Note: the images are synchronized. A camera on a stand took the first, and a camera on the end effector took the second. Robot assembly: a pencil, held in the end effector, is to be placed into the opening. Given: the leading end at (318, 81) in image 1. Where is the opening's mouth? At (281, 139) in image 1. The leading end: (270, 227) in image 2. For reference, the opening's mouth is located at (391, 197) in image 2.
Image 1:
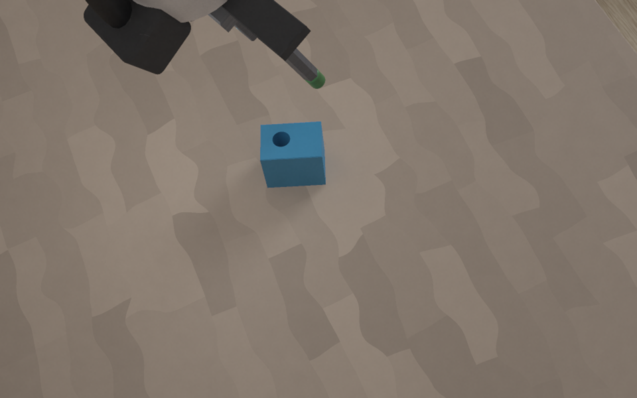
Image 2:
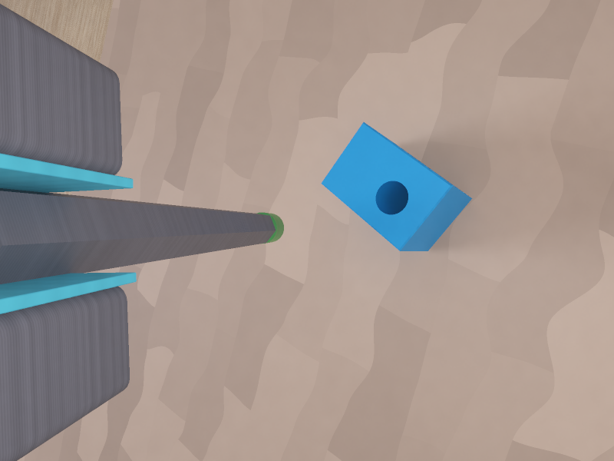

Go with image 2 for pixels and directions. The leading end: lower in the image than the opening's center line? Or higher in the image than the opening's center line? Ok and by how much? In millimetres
Lower, 16.4 mm
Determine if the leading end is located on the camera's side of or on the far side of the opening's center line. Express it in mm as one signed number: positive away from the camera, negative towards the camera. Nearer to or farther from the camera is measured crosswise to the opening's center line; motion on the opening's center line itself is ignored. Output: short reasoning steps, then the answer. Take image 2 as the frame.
Image 2: leading end at (270, 227), opening at (391, 197)
Image 1: leading end at (318, 81), opening at (281, 139)
Let g be the gap along the axis, d the offset away from image 2's camera, and s the offset downward in image 2
s ≈ 16.4 mm
In image 2 it looks 35.0 mm out along the axis: 0.35 g + 0.92 d - 0.17 s = 35.0
In image 1 it looks 29.3 mm out along the axis: 0.54 g + 0.27 d + 0.8 s = 29.3
Solving: g = 11.6 mm, d = 36.6 mm
Answer: +36.6
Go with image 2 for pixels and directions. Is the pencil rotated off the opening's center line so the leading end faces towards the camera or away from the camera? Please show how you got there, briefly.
If it were straight, the pencil would be seen about 36° from end-on
It's seen about 15° from end-on
Its tail end leans 36 - 15 = 21° towards the camera, so its leading end points away from the camera
Answer: Away
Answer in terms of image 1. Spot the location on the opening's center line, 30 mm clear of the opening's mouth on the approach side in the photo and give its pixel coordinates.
(275, 111)
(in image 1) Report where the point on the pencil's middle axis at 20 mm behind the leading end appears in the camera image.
(305, 68)
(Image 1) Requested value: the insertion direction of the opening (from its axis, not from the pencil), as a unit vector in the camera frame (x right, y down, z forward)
[0.07, 0.46, 0.88]
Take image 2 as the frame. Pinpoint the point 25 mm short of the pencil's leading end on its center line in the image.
(248, 228)
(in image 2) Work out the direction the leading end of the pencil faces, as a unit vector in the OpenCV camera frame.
[0.17, -0.01, 0.99]
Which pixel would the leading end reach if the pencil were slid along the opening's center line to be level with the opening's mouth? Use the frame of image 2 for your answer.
(289, 229)
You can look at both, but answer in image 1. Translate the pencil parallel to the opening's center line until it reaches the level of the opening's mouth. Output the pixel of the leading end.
(319, 92)
